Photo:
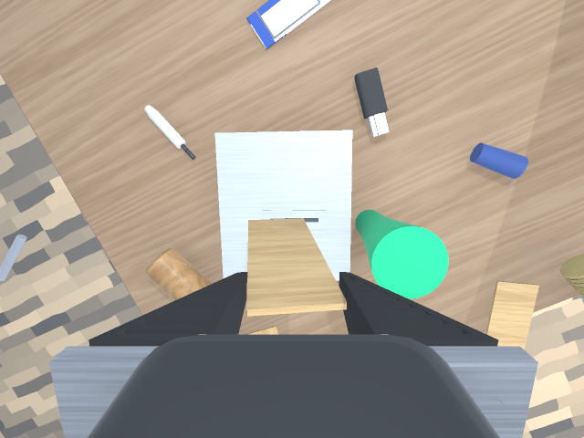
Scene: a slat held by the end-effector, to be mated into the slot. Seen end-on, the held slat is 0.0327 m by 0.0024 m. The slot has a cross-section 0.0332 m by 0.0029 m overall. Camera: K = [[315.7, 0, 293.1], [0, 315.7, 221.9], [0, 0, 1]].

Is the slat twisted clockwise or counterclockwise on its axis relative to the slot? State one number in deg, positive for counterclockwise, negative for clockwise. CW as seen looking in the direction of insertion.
-1
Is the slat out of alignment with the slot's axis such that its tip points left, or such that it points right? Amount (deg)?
Left, 10°
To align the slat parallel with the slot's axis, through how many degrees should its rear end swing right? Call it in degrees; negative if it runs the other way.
-10
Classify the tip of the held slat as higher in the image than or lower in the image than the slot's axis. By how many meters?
Higher, 0.004 m
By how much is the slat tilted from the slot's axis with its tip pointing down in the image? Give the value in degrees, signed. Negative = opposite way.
-8
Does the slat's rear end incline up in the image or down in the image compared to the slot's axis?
Down
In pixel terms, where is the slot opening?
[294, 220]
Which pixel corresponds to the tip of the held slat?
[276, 220]
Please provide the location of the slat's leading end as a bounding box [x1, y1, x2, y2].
[248, 218, 303, 223]
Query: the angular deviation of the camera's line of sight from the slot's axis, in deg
10°
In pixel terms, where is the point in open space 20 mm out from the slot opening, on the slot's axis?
[292, 225]
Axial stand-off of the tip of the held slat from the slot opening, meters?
Unclear when looking along the axis: about 0.022 to 0.044 m. A side view would help.
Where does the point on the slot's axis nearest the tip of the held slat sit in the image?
[291, 228]
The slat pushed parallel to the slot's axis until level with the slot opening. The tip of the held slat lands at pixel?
[280, 213]
